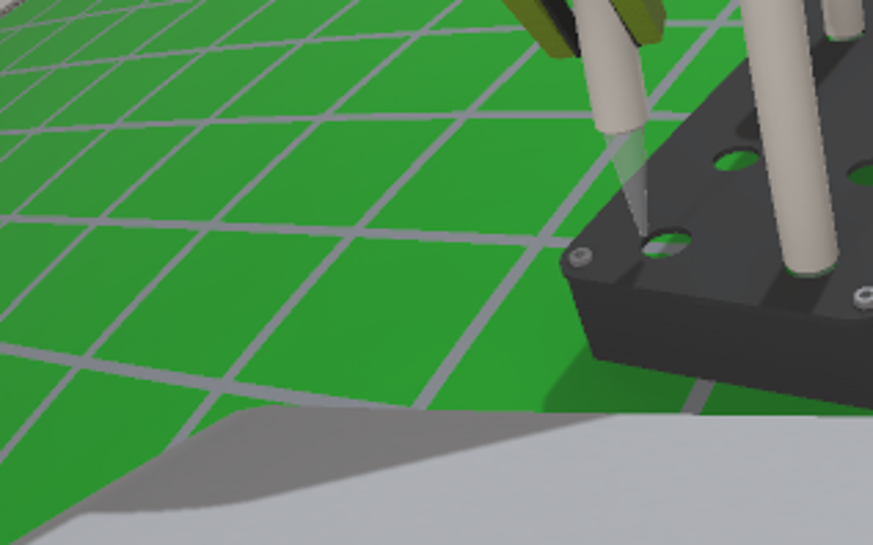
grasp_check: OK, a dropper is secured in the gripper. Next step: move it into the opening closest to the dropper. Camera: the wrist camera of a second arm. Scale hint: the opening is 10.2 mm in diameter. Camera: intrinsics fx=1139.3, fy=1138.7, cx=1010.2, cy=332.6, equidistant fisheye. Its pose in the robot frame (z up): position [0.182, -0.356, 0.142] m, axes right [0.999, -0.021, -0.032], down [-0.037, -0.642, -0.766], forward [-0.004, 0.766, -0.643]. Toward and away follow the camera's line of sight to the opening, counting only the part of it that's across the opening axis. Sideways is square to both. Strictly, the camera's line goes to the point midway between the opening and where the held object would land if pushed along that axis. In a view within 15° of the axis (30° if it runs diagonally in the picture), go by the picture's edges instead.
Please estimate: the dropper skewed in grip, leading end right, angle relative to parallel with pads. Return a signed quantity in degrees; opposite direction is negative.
-6

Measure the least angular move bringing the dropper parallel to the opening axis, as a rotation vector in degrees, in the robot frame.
[4, -2, 0]

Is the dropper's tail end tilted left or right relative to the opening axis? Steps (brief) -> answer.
Leading end at (644, 234)
30 mm back along its center line: (616, 88)
If it were straight, that would be at (608, 93)
The difference has a component of 8.5 px right
At about 5.7 px/mm, that's 8.5 / 5.7 = 1.5 mm
Its tail end leans asin(1.5 / 30) = 3° that way, so its leading end points left
=> Right

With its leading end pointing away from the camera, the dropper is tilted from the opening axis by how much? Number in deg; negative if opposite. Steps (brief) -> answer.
If it were straight, the dropper would be seen about 58° from end-on
It's seen about 61° from end-on
Its tail end leans 61 - 58 = 3° away from the camera, so its leading end points toward the camera
=> -3

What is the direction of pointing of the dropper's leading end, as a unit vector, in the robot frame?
[-0.03, -0.07, -1.00]

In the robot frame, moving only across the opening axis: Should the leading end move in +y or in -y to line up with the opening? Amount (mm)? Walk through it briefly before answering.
Move right ≈ 3.7 mm, along [0.93, 0.36, 0.00]
Move away from the camera ≈ 2.3 mm, along [-0.36, 0.93, 0.00]
y: 3.7 × 0.36 + 2.3 × 0.93 = 3.5 mm
=> 3.5 mm +y

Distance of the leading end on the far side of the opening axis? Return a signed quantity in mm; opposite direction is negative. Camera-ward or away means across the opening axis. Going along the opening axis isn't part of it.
-2.3

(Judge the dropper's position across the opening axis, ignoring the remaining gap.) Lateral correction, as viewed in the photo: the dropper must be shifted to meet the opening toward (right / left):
Right

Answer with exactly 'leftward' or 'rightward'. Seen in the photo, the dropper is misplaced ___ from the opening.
leftward

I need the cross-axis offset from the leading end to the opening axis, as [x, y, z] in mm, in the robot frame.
[2.6, 3.5, 0.0]
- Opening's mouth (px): (665, 241)
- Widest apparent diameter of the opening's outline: 53 px
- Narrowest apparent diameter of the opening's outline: 29 px
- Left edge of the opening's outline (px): (640, 248)
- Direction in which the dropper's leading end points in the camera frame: [0.01, 0.81, 0.59]
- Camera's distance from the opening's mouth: 22.1 cm
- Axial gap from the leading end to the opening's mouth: 4.2 mm
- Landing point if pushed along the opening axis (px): (649, 253)
